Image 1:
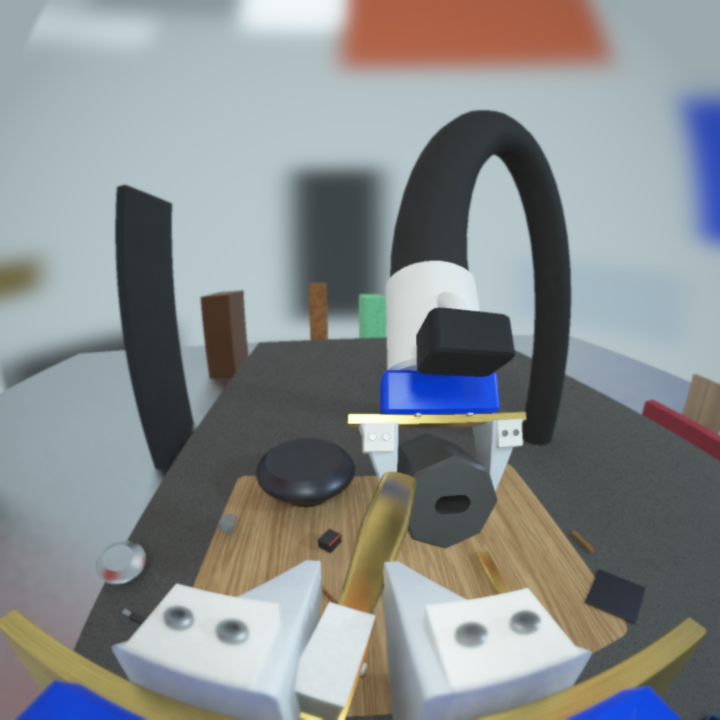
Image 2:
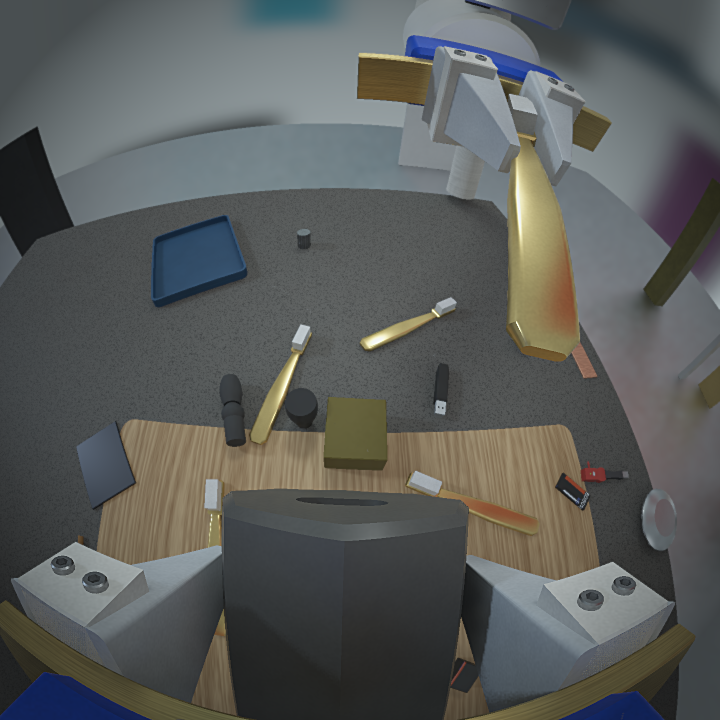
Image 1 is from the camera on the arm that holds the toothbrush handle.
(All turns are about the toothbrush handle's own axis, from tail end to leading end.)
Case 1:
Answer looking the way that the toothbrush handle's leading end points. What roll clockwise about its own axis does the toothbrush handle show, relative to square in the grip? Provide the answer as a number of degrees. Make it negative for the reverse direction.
+9.8
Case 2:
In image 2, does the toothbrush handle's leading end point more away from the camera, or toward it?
toward
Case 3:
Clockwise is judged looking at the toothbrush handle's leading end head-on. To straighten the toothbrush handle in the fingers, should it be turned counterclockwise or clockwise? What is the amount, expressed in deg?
9.8 deg clockwise
